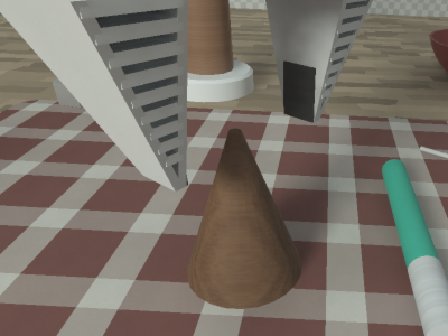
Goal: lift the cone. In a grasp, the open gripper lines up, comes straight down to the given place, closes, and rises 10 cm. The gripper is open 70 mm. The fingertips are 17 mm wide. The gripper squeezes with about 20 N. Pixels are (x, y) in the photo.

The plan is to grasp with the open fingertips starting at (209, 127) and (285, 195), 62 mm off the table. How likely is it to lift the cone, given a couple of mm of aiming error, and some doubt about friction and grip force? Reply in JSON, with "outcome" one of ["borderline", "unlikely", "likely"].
{"outcome": "likely"}
